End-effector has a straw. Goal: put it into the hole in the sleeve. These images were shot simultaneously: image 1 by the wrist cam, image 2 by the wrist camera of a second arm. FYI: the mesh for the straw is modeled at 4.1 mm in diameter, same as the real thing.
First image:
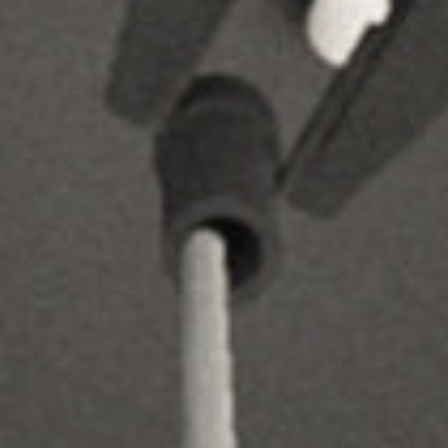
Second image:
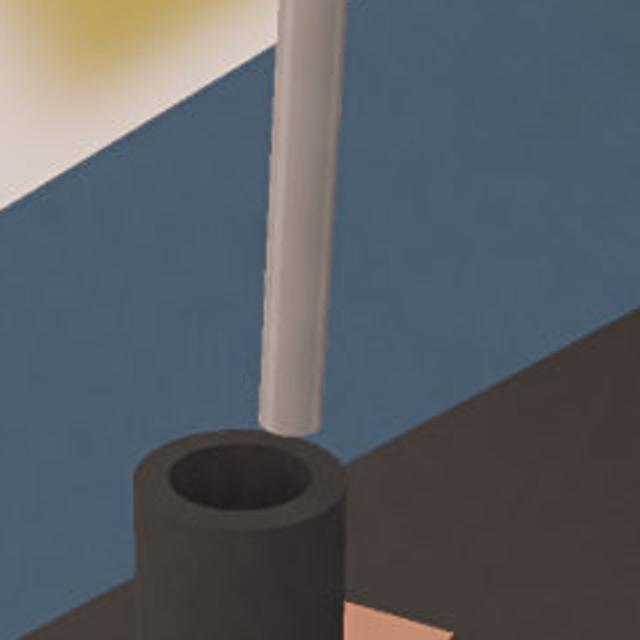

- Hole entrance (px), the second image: (240, 475)
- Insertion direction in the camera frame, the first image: [-0.03, -0.33, 0.94]

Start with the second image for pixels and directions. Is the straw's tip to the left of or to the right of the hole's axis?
Right

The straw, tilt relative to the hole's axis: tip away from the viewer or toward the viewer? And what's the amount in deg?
Away, 3°

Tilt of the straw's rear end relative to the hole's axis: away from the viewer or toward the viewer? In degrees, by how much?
Toward, 3°
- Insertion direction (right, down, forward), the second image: [0.00, 0.98, 0.20]
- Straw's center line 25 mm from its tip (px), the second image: (310, 39)
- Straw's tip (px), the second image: (290, 421)

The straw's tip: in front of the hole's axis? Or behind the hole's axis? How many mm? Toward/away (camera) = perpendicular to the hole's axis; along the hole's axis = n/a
In front, 1.1 mm

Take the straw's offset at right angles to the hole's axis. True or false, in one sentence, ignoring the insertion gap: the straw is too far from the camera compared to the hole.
False, it is not too far from the camera.
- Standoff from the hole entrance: 4.4 mm
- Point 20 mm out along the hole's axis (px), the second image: (240, 183)
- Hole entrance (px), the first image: (222, 253)
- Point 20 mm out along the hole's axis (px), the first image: (226, 328)
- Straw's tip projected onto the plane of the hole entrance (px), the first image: (203, 232)

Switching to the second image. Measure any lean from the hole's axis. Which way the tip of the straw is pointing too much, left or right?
It points too much to the left.
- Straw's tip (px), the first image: (203, 247)
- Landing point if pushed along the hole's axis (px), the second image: (289, 484)
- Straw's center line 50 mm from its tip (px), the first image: (208, 435)

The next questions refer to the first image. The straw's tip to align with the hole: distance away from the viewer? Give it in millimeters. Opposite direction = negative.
2.7
